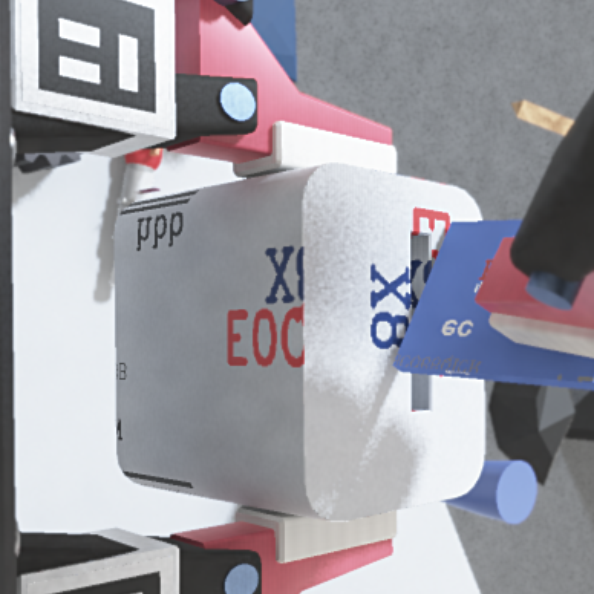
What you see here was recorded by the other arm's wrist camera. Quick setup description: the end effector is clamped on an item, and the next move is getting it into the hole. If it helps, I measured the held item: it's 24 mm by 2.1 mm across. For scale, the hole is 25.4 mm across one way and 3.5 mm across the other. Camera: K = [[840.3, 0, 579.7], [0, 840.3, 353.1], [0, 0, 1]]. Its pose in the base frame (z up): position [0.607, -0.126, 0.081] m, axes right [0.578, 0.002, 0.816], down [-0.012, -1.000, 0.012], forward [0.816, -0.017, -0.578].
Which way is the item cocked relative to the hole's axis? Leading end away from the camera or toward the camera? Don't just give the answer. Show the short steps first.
If it were straight, the item would be seen about 44° from end-on
It's seen about 49° from end-on
Its back end leans 49 - 44 = 5° away from the camera, so its leading end points toward the camera
So: toward
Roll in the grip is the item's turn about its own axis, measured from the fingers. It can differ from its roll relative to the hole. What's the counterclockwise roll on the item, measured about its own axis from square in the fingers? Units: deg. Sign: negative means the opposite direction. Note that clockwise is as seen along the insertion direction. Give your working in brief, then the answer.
Across its leading end, its midline runs from (396, 368) to (454, 225)
Square in the fingers, that would run from (398, 370) to (452, 223)
So it's rolled about 3° clockwise
So: -3
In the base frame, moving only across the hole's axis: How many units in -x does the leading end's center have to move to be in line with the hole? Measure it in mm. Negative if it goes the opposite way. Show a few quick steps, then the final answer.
Move down in the image ≈ 4.1 mm, along [0.06, -1.00, 0.01]
Move away from the camera ≈ -0.6 mm, along [1.00, 0.06, 0.00]
x: 4.1 × 0.06 + -0.6 × 1.0 = -0.4 mm
So: 0.4
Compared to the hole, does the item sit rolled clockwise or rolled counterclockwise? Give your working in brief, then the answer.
Across its leading end, its midline runs from (396, 368) to (454, 225)
Matched to the hole, that would run from (423, 377) to (429, 210)
So it's rolled about 29° clockwise
So: clockwise
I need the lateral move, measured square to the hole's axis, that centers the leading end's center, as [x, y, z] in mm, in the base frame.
[-0.3, -4.1, 0.0]
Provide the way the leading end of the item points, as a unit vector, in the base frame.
[-0.09, 0.05, -1.00]
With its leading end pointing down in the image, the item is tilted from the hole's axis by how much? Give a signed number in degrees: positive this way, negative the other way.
-3
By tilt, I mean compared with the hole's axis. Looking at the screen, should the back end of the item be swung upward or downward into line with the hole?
upward
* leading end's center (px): (426, 294)
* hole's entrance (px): (421, 322)
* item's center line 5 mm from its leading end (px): (453, 295)
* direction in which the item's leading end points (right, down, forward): [-0.86, -0.06, 0.50]
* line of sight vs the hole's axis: 44°
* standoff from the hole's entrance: 0.6 mm
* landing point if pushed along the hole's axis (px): (423, 294)
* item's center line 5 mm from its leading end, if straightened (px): (451, 293)
